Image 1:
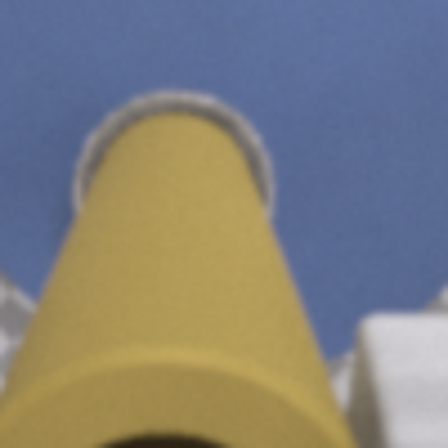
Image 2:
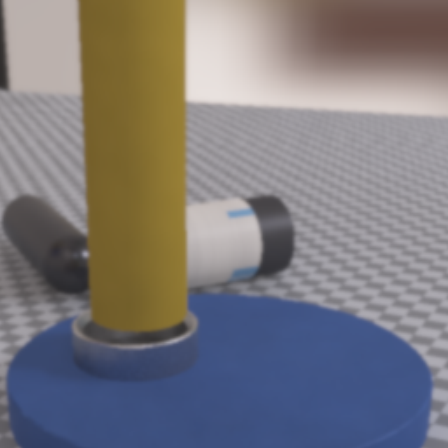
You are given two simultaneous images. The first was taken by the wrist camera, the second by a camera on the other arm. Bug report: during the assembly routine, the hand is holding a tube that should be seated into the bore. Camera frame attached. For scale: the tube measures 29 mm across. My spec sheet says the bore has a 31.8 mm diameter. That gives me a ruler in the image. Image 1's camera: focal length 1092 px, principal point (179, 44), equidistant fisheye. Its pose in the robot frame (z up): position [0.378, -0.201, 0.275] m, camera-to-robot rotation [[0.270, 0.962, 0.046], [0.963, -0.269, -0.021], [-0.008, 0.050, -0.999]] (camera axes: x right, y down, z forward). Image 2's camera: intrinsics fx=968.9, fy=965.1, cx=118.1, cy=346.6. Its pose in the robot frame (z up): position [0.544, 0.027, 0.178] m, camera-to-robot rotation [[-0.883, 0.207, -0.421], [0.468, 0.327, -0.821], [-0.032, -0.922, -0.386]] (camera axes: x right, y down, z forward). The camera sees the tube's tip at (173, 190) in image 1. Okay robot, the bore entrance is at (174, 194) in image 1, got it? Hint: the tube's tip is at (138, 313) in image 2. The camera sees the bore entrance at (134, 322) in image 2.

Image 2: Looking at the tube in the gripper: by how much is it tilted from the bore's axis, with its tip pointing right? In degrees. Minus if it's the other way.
0

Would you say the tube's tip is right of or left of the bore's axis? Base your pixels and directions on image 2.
Right

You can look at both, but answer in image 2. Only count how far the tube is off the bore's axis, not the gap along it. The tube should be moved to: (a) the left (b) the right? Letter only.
a
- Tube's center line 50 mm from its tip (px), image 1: (172, 253)
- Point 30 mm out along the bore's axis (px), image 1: (171, 228)
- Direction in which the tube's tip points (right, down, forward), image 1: [0.00, -0.05, 1.00]
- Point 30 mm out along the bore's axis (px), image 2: (132, 226)
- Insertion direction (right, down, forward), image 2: [0.03, 0.92, 0.39]
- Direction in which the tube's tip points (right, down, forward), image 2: [0.03, 0.92, 0.39]
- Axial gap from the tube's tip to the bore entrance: 2.7 mm
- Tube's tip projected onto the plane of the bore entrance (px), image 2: (138, 321)
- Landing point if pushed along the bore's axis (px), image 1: (173, 187)

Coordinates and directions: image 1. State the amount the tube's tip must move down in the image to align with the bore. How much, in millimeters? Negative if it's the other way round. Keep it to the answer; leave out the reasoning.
1.3
